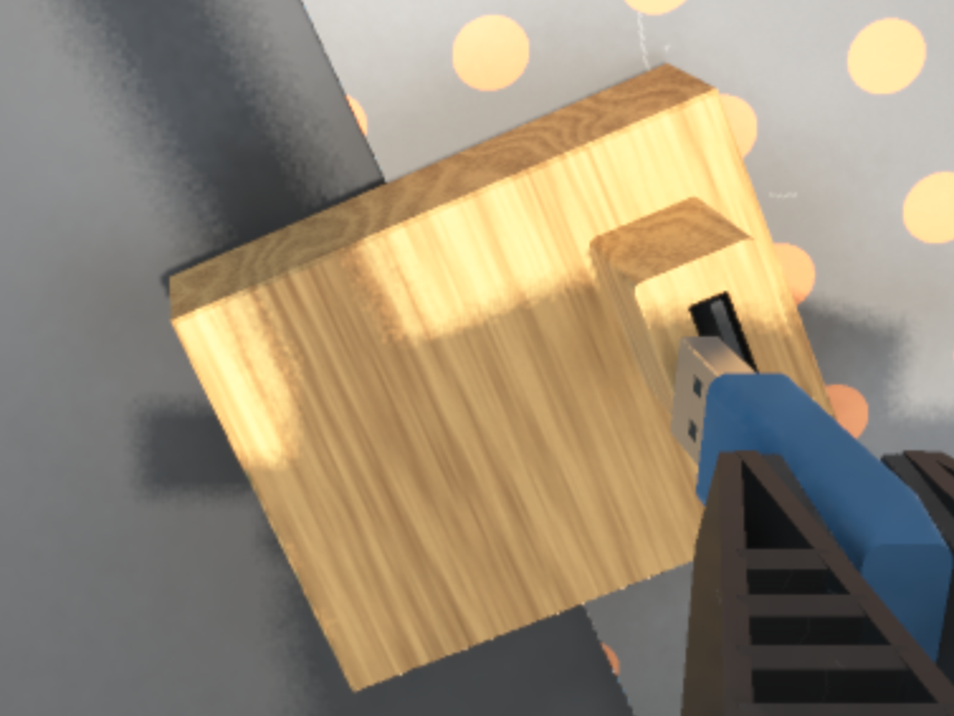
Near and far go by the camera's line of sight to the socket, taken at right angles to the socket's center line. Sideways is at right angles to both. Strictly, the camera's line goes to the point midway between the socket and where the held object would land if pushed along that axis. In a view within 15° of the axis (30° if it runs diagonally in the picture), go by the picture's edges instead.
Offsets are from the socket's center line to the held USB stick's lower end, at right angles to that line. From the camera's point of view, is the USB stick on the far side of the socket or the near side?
The far side
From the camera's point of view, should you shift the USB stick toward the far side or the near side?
The near side
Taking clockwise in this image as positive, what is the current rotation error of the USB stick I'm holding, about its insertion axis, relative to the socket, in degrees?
+24.6°
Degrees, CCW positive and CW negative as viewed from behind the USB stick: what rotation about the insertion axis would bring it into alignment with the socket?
24.6°
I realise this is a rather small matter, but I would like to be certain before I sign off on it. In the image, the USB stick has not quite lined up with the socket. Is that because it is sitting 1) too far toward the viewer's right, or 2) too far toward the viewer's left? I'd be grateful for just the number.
2
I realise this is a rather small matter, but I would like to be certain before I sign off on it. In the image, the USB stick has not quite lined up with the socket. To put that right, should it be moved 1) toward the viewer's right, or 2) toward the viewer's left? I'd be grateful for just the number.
1
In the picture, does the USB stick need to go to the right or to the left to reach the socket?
It needs to go to the right.
